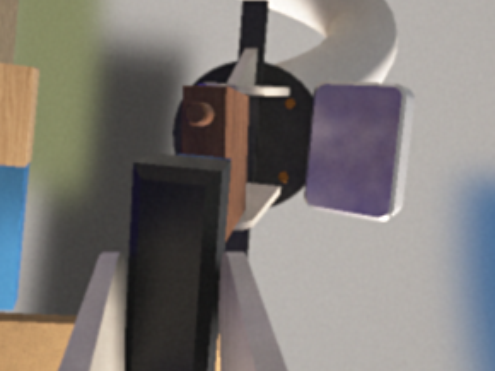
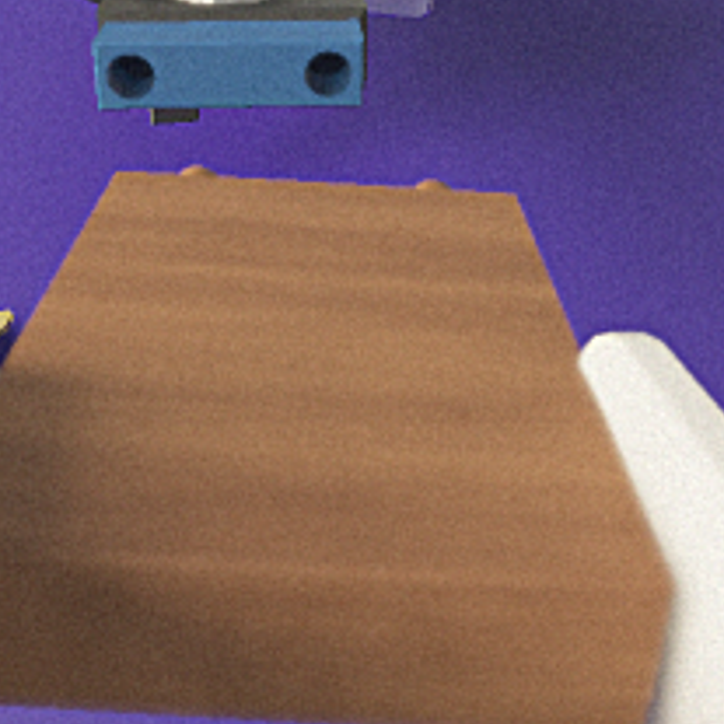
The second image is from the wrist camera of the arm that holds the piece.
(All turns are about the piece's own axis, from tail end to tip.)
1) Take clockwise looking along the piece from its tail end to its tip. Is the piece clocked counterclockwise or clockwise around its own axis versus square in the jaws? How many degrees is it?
3.3° clockwise
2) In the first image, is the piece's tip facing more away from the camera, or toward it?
Toward
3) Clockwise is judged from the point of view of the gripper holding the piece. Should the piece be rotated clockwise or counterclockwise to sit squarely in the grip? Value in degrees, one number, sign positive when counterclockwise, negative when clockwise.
3.3
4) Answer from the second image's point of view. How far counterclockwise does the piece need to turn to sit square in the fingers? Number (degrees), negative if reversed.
3.3
